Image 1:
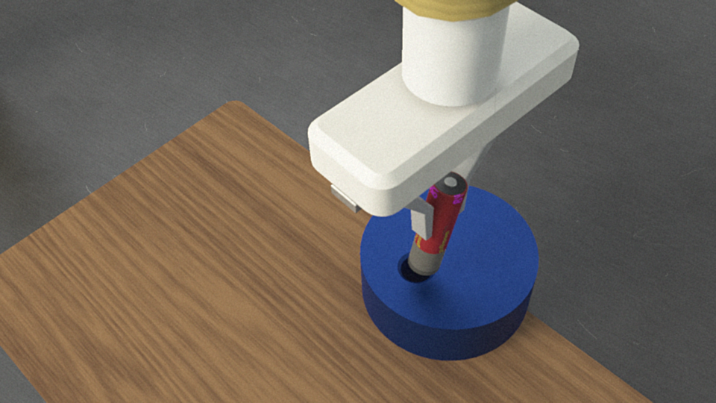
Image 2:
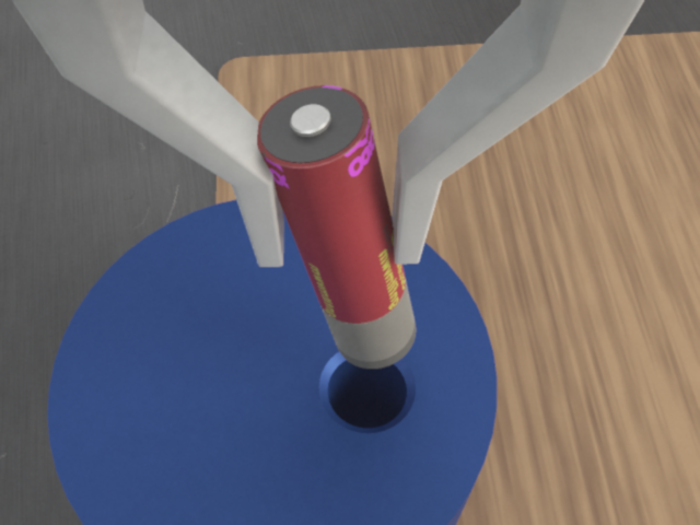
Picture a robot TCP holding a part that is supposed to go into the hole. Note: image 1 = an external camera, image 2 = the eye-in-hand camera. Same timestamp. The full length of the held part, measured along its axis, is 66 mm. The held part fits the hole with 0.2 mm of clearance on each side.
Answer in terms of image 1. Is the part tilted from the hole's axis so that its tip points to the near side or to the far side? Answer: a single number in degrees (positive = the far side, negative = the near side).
-6
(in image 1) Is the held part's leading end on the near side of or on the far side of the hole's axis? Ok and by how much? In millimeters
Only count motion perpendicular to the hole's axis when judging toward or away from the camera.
near side, 6.0 mm
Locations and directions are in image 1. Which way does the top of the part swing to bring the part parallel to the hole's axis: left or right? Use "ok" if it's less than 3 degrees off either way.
left
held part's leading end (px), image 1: [423, 262]
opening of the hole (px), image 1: [416, 267]
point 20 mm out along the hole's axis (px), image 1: [417, 247]
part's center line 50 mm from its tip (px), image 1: [443, 203]
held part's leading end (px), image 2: [375, 333]
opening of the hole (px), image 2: [367, 387]
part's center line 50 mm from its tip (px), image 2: [330, 186]
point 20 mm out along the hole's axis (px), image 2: [369, 348]
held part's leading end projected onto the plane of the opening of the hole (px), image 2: [373, 359]
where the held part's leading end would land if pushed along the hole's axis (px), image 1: [423, 276]
